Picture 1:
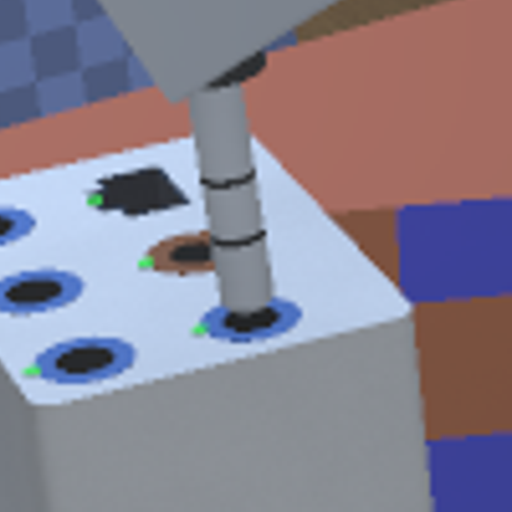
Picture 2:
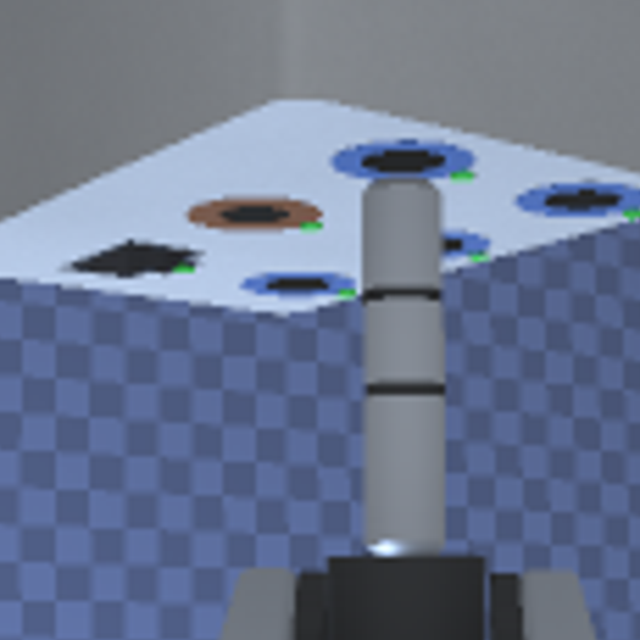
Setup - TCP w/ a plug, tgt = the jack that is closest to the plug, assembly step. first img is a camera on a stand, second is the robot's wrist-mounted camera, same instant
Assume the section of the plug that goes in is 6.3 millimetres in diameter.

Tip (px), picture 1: [249, 305]
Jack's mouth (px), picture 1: [251, 319]
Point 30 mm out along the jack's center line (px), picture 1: [221, 85]
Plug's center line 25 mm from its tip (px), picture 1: [217, 110]
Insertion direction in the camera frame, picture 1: [0.02, 0.89, 0.45]
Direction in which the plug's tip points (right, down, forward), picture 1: [0.06, 0.90, 0.43]
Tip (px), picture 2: [402, 181]
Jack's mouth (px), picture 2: [403, 161]
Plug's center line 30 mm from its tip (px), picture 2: [405, 557]
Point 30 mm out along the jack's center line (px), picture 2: [409, 534]
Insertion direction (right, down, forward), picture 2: [-0.02, -1.00, 0.05]
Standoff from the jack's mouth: 0.17 cm
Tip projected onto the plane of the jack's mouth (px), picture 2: [401, 161]
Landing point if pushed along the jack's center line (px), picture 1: [250, 318]
